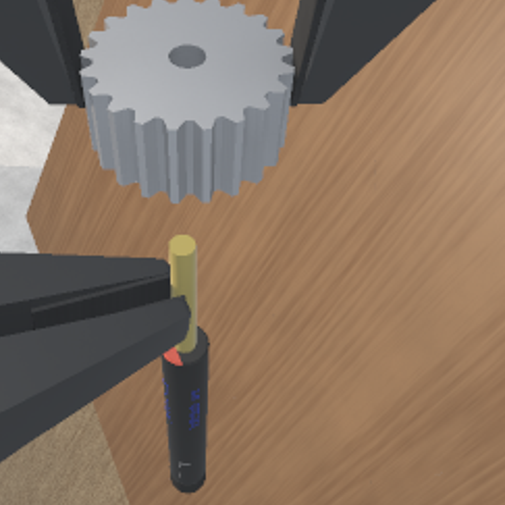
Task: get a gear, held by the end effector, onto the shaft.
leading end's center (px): [188, 131]
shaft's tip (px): [182, 245]
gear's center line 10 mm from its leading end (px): [187, 90]
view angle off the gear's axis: 47°
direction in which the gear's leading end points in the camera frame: [-0.01, 0.62, 0.78]
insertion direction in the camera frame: [-0.01, 0.62, 0.78]
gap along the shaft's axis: 30 mm
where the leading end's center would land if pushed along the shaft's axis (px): [189, 228]
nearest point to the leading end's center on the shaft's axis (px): [180, 147]
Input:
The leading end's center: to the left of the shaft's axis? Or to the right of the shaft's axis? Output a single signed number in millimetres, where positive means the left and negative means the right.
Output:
-2
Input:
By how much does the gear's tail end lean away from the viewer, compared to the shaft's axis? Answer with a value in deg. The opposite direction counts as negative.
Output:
0
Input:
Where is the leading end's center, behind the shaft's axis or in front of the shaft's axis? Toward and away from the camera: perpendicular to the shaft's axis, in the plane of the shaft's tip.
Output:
behind
